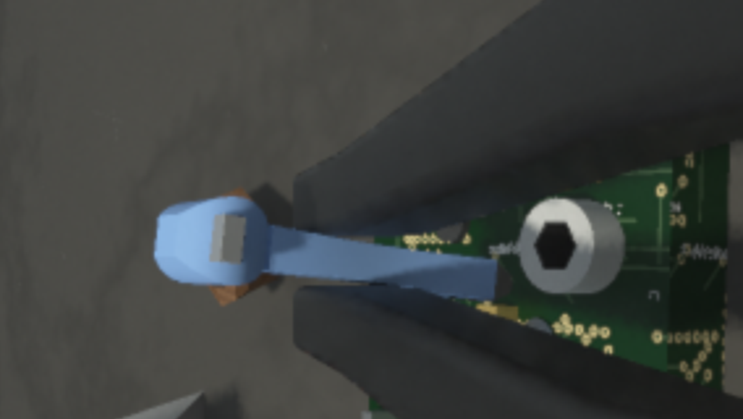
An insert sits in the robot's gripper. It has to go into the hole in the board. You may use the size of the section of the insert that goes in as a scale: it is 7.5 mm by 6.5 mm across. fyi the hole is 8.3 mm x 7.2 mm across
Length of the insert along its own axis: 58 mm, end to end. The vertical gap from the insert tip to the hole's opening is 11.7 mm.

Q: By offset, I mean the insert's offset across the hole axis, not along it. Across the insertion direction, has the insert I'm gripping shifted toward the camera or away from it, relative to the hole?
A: It has shifted toward the camera.
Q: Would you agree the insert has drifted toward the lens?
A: Yes
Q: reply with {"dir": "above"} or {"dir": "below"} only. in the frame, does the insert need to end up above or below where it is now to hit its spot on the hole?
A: {"dir": "above"}
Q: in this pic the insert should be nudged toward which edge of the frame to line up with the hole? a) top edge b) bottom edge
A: a
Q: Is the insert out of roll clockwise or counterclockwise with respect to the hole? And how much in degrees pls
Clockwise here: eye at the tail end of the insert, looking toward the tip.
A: counterclockwise, 0.6°
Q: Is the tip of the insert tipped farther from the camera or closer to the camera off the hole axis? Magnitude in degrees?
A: closer, 7.3°
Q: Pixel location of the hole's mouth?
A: (554, 245)
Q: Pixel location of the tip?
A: (506, 284)
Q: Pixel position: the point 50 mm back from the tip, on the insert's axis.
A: (218, 243)
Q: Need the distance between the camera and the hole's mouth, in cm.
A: 18.4 cm
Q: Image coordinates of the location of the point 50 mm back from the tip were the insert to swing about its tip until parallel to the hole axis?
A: (237, 279)
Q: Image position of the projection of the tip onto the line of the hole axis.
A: (503, 243)
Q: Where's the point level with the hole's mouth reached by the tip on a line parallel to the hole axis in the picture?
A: (557, 285)
